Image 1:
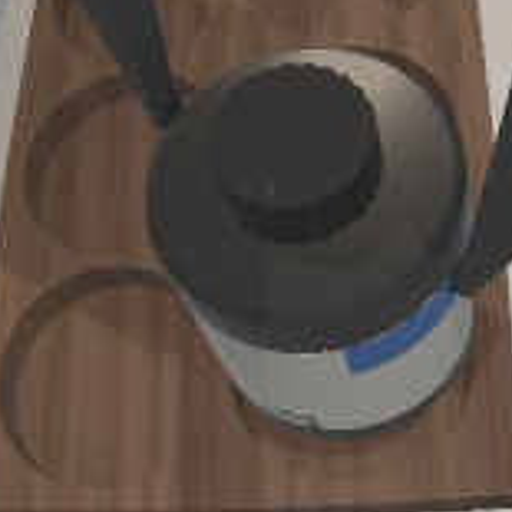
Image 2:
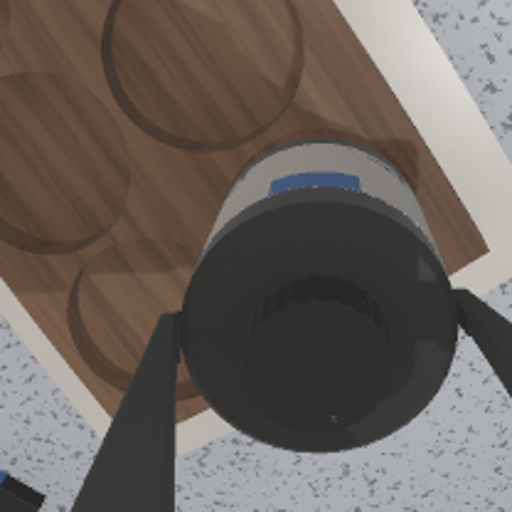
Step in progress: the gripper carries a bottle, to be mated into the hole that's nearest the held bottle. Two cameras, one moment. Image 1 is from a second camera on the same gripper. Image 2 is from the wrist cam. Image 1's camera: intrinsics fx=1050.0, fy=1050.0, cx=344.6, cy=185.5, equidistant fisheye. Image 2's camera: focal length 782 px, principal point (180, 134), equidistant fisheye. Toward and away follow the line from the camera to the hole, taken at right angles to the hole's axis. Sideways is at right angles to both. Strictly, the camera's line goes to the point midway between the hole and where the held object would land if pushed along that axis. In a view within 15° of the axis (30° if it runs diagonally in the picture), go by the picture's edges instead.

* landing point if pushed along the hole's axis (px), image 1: (357, 349)

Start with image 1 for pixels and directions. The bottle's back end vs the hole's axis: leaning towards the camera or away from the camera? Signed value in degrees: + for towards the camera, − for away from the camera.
-1
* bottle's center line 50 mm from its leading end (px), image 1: (314, 214)
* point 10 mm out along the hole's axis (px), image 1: (344, 345)
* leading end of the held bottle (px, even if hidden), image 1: (346, 322)
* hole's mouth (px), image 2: (321, 226)
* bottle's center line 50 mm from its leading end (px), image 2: (319, 310)
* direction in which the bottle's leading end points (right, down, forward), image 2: [0.17, -0.19, 0.97]
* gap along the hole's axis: 18 mm
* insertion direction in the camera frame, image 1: [0.14, 0.48, 0.86]
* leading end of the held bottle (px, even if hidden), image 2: (320, 237)

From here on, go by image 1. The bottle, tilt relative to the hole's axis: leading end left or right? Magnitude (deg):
left, 2°

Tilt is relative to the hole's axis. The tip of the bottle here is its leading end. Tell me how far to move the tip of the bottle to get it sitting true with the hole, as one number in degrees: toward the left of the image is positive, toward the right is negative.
-2°
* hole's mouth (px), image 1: (350, 360)
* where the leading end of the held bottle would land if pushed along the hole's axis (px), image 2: (321, 216)
